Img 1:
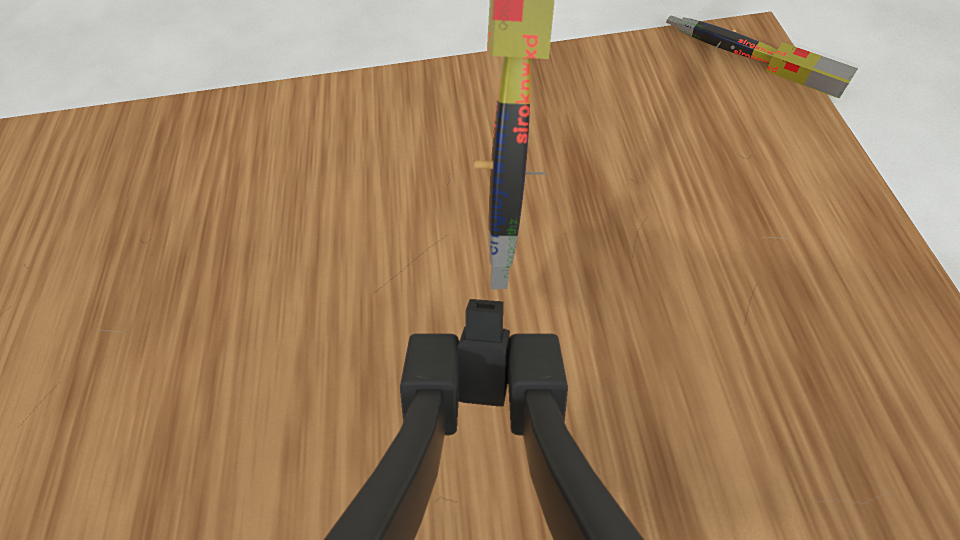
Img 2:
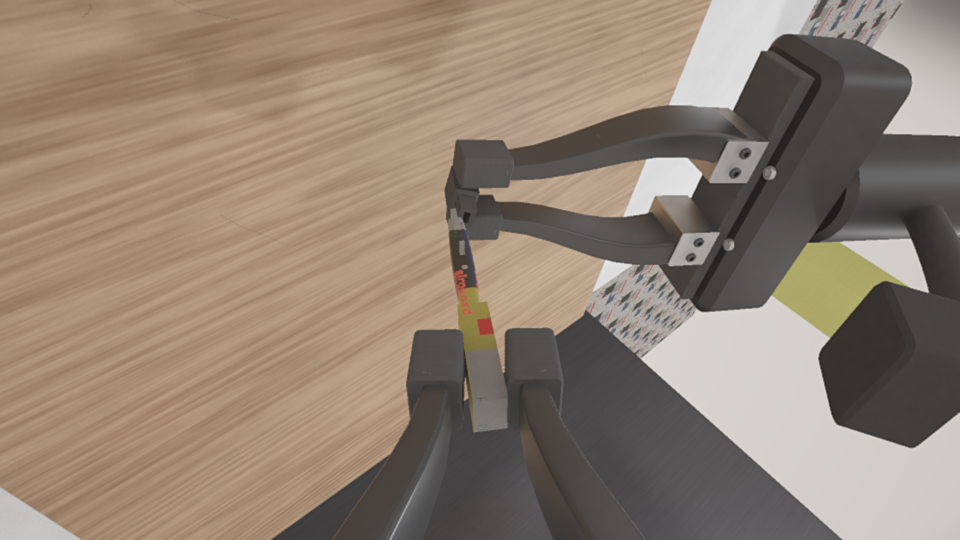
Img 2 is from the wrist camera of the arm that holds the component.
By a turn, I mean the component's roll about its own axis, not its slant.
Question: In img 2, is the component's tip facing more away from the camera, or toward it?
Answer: away
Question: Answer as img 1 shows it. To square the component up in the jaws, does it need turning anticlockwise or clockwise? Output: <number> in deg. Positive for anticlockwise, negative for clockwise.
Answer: 0.4
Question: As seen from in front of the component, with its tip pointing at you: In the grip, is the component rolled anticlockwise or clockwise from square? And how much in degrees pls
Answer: 0.4° anticlockwise
